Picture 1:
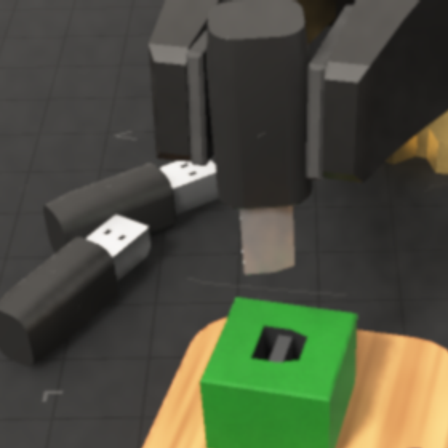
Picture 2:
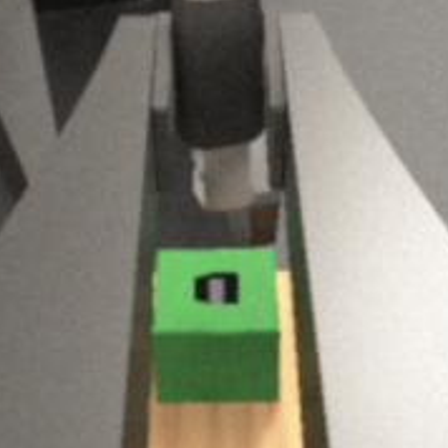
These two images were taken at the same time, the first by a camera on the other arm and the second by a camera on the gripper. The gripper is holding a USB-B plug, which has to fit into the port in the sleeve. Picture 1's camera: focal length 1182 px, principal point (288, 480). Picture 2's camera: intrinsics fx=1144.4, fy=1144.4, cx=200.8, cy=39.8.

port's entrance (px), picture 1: (280, 345)
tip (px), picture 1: (268, 256)
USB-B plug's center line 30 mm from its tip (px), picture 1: (258, 68)
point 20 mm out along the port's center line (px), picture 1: (276, 239)
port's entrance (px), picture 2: (216, 288)
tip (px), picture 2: (221, 197)
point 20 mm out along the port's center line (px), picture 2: (214, 189)
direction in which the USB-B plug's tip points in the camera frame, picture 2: [0.03, 0.90, 0.43]
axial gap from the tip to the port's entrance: 17.7 mm
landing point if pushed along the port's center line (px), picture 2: (222, 283)
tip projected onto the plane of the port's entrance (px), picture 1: (271, 348)

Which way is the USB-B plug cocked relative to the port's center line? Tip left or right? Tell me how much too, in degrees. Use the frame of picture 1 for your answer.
0 degrees

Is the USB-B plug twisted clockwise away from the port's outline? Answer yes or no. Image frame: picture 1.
No

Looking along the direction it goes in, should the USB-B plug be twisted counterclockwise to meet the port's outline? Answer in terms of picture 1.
No.

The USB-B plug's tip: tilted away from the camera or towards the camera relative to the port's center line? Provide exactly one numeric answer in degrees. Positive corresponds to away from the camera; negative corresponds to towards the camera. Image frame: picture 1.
3

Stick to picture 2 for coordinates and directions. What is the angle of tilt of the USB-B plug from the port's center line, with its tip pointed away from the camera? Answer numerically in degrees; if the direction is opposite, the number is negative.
-3
